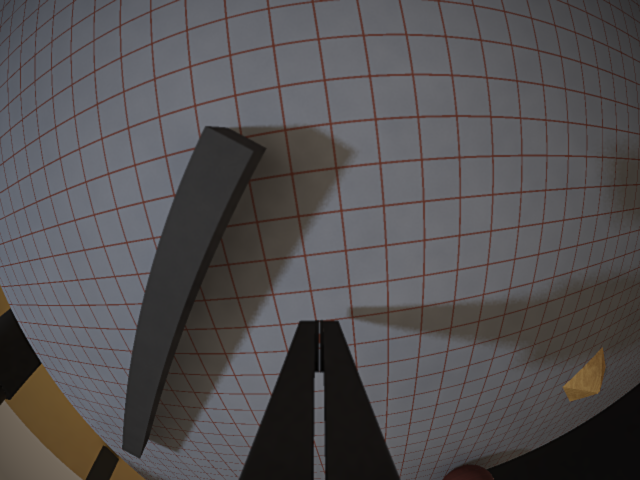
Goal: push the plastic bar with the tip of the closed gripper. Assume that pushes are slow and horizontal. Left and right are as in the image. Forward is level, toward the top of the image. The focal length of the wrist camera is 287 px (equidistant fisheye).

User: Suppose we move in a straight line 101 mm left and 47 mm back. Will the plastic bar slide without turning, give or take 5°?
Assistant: Yes
